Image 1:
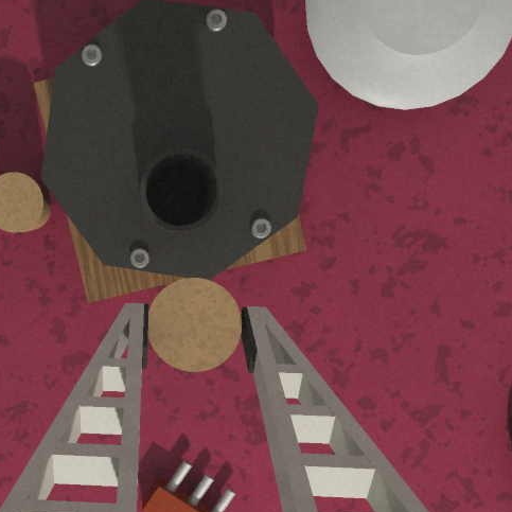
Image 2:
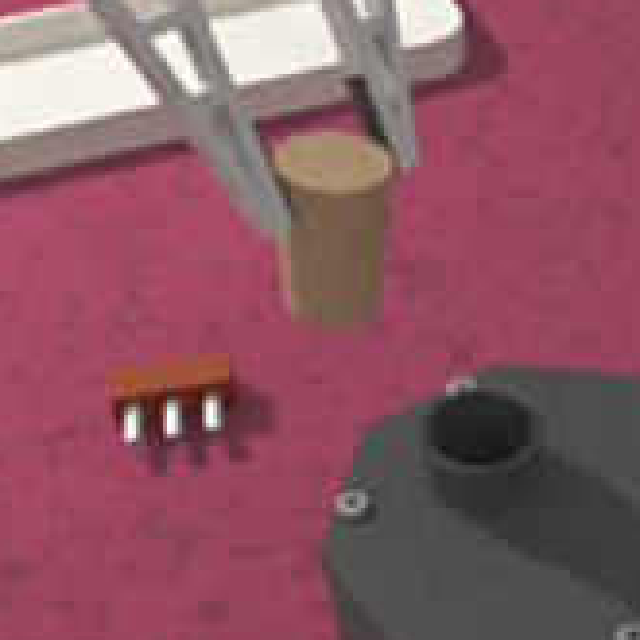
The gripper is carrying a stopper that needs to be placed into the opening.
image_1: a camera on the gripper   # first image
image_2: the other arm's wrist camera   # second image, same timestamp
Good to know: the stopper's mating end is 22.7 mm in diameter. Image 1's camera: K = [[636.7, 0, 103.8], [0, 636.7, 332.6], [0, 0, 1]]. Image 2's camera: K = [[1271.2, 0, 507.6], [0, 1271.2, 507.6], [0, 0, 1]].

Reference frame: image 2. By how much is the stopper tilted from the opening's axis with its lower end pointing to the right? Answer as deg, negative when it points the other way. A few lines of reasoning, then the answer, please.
Lower end at (333, 301)
30 mm back along its center line: (333, 177)
If it were straight, that would be at (311, 182)
The difference has a component of 22.5 px to the right
At about 4.99 px/mm, that's 22.5 / 4.99 = 4.5 mm
Its top leans asin(4.5 / 30) = 9° that way, so its lower end points to the left
Answer: -9

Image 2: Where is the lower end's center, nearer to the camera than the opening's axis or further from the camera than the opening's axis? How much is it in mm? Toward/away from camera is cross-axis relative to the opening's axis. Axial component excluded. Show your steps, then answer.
Lower end at (333, 301), opening at (481, 428)
Gap along the axis ≈ 16.4 mm
Pushed straight in, it lands at (343, 357)
Its miss has a component of 87.7 px further from the camera
Scale that way ≈ 3.05 px/mm
Offset = 87.7 / 3.05 = 28.8 mm
Answer: 28.8 mm further

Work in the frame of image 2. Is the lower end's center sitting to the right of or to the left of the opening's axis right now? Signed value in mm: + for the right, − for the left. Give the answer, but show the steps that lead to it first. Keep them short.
Lower end at (333, 301), opening at (481, 428)
Gap along the axis ≈ 16.4 mm
Pushed straight in, it lands at (343, 357)
Its miss has a component of 125.8 px to the left
Scale that way ≈ 4.53 px/mm
Offset = 125.8 / 4.53 = 27.8 mm
Answer: -27.8

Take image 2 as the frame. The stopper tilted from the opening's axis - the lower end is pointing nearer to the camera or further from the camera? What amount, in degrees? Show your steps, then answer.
Lower end at (333, 301)
30 mm back along its center line: (333, 177)
If it were straight, that would be at (311, 182)
The difference has a component of 4.7 px further from the camera
At about 2.77 px/mm, that's 4.7 / 2.77 = 1.7 mm
Its top leans asin(1.7 / 30) = 3° that way, so its lower end points nearer to the camera
Answer: 3° nearer
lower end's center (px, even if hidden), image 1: (203, 316)
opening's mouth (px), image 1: (181, 189)
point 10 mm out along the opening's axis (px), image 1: (182, 186)
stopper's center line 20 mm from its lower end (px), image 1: (197, 321)
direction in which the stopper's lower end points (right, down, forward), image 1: [0.22, -0.09, 0.97]
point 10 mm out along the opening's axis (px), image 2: (477, 393)
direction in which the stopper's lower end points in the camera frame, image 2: [-0.09, 0.72, 0.68]
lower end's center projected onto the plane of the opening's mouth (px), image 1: (198, 311)
